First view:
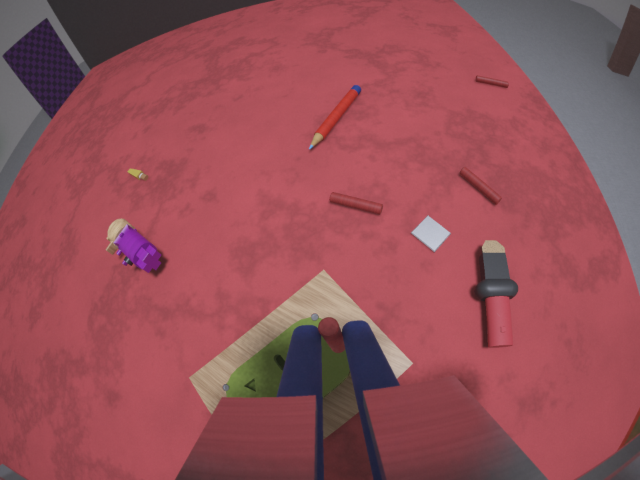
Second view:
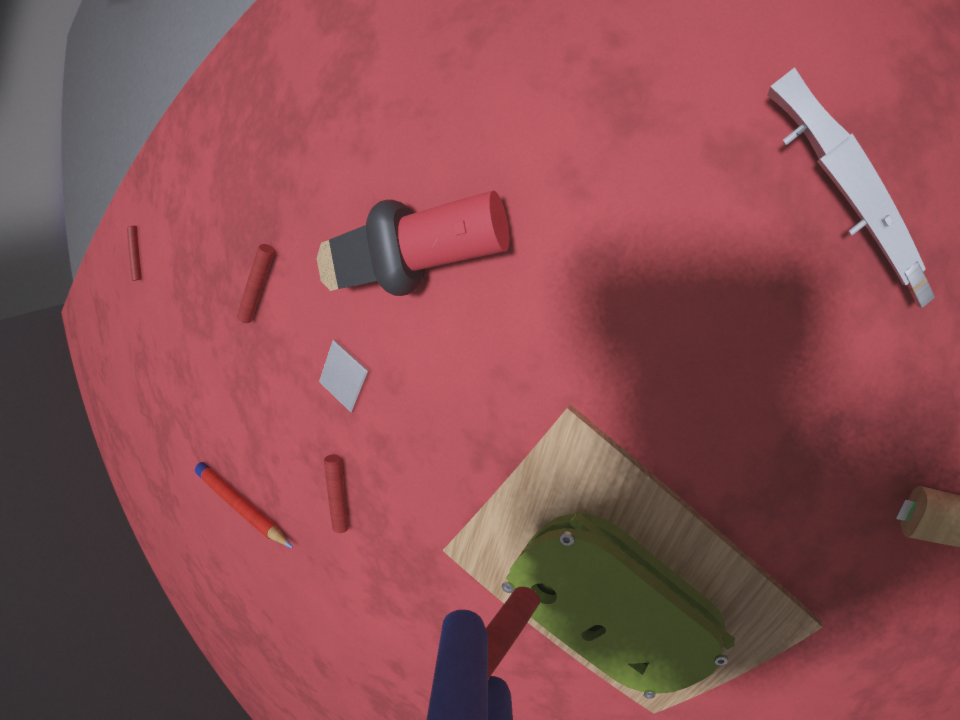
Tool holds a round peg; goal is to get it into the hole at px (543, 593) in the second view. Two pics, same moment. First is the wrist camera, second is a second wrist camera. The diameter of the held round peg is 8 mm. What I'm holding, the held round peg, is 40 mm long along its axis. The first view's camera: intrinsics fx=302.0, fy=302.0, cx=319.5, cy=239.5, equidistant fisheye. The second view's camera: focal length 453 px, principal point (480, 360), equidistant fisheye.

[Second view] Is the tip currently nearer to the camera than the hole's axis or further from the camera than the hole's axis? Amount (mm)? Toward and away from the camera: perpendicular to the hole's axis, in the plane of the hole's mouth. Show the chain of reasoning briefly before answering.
The second view: tip at (527, 596), hole at (543, 593)
The first view: tip at (338, 345), hole at (310, 338)
Let g be the gap along the axis, d the offset away from the second view's camera, and s the offset to the right in the second view
s ≈ -3.8 mm
In the second view it looks 2.6 mm out along the axis: 0.74 g + 0.67 d + 0.01 s = 2.6
In the first view it looks -12.7 mm out along the axis: 0.24 g + 0.96 d - 0.14 s = -12.7
Solving: g = 20.7 mm, d = -19.0 mm
Final answer: 19.0 mm nearer
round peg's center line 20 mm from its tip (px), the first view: (334, 337)
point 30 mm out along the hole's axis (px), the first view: (300, 328)
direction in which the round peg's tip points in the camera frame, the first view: [0.15, 0.50, 0.85]
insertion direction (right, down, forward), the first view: [0.15, 0.46, 0.87]
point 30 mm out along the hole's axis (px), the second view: (504, 658)
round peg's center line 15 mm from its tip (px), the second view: (501, 632)
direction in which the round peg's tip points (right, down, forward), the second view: [0.50, -0.26, 0.82]
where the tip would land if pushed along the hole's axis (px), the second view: (553, 553)
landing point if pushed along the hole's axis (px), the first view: (341, 350)
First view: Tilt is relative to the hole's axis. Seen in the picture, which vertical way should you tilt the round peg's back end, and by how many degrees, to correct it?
Down, 2°
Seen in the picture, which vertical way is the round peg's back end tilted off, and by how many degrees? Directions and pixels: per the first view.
Up, 2°
